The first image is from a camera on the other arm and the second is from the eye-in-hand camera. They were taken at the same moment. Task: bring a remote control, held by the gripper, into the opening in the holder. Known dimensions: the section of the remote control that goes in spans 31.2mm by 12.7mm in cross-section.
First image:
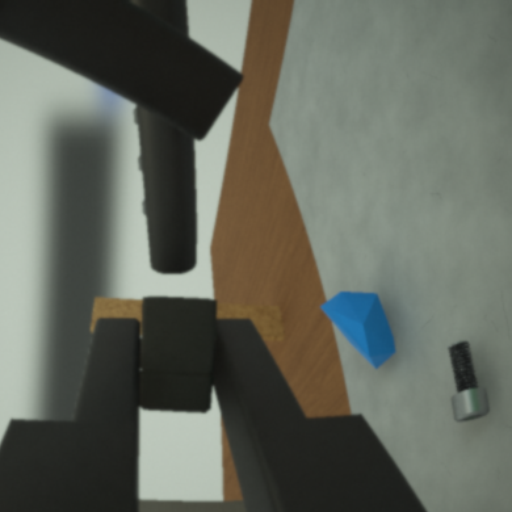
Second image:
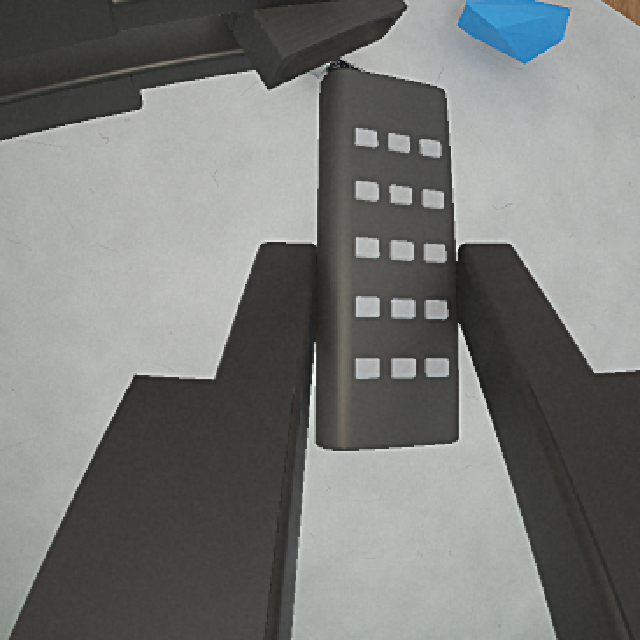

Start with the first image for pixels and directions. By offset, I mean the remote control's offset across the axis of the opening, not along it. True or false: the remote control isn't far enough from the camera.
False

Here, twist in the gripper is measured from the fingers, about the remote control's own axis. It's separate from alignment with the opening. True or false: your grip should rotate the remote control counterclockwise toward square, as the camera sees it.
True

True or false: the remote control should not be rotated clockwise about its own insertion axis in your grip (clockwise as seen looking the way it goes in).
True

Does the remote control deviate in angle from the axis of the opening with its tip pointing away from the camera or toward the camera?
Away

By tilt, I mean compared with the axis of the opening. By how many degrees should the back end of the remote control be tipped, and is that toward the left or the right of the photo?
4°, toward the right.

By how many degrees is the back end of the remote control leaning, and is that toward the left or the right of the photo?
4°, toward the left.
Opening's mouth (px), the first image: [179, 297]
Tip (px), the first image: [175, 247]
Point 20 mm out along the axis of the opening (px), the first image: [182, 228]
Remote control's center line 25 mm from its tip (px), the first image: [171, 166]
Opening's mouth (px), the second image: [338, 47]
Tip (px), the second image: [384, 88]
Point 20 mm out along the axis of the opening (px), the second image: [381, 115]
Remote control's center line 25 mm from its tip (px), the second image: [387, 186]
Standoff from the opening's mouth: 14.7 mm
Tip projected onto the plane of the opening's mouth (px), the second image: [352, 38]
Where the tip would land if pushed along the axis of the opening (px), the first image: [173, 297]
